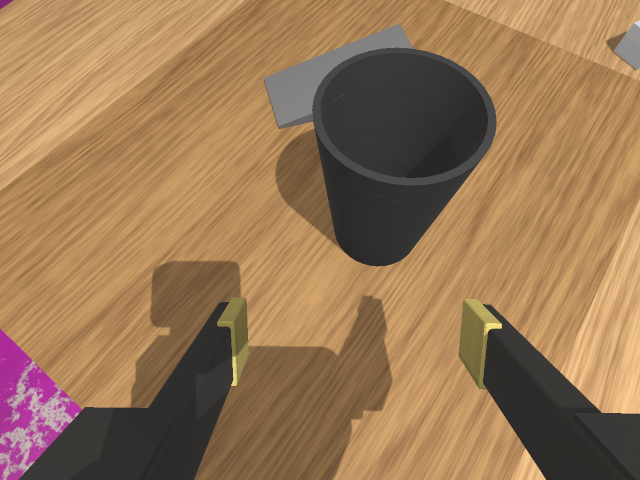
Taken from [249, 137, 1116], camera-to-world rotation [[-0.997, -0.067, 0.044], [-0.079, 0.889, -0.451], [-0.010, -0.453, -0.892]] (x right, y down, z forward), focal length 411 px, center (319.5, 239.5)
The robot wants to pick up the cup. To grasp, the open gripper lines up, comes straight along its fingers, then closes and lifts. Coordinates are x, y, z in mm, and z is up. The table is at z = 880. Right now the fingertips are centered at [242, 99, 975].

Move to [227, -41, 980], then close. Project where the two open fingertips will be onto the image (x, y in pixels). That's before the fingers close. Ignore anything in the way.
[320, 46] and [472, 45]

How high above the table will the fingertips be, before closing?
100 mm

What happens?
It slips out of the fingers as they lift.

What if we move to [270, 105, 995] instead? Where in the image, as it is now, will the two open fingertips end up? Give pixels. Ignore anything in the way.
[140, 321] and [386, 323]

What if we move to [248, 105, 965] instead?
[231, 348] and [435, 350]

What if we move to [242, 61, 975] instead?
[263, 231] and [453, 232]

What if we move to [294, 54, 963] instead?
[148, 220] and [320, 221]

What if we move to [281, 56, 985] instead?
[157, 199] and [353, 200]

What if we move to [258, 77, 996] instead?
[198, 239] and [423, 240]

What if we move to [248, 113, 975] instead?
[222, 365] and [443, 367]

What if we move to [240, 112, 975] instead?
[246, 366] and [468, 369]
